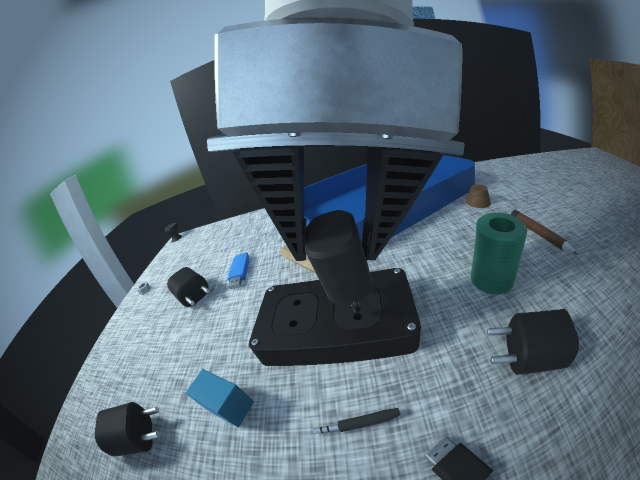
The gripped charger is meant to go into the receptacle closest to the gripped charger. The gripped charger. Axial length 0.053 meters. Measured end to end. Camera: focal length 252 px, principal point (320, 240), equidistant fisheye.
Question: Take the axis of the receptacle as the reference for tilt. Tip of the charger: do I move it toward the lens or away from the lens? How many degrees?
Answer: Toward the lens, 6°
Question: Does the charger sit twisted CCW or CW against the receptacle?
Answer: It sits twisted 4° CCW.
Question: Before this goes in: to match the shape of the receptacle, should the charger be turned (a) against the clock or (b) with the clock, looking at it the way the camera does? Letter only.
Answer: b
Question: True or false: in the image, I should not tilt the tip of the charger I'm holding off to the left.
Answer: False
